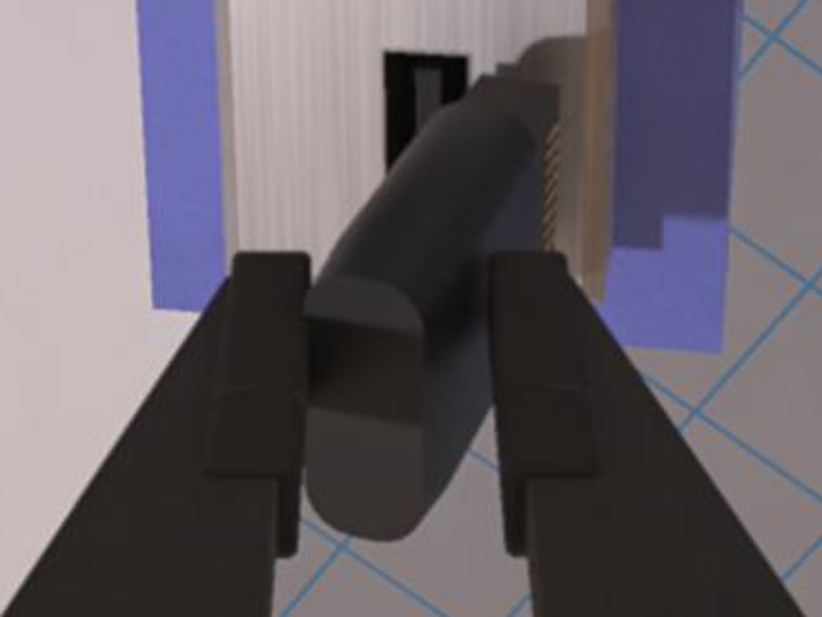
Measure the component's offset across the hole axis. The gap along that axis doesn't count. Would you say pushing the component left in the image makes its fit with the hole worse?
No
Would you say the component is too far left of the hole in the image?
No
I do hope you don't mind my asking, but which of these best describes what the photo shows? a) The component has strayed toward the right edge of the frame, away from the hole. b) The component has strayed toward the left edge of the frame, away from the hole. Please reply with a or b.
a
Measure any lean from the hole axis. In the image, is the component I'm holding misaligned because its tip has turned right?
Yes
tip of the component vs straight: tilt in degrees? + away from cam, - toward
-3°
